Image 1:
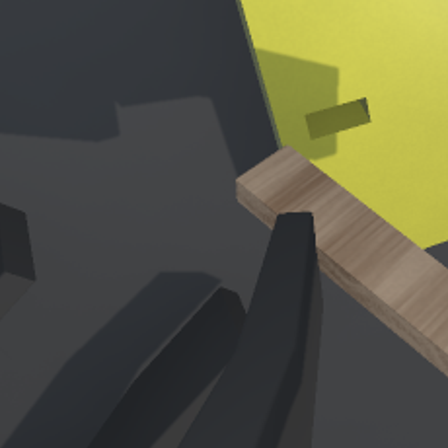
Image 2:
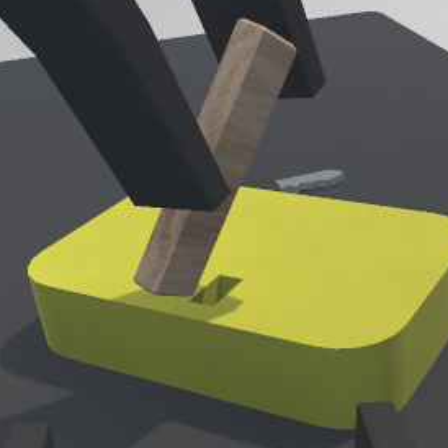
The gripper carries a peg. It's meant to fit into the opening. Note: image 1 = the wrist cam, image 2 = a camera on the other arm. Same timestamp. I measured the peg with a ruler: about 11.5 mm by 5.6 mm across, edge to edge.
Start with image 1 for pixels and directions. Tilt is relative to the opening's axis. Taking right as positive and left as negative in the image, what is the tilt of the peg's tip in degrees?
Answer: -26°

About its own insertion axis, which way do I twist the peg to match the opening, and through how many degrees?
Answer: Counterclockwise, through 6 degrees.

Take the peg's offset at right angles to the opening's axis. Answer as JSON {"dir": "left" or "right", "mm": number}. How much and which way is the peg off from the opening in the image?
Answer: {"dir": "left", "mm": 16.0}

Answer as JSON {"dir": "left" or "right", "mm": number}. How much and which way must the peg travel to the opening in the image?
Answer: {"dir": "right", "mm": 16.0}

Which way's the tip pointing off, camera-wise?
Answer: Toward the camera.

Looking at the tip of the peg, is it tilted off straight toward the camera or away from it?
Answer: Toward
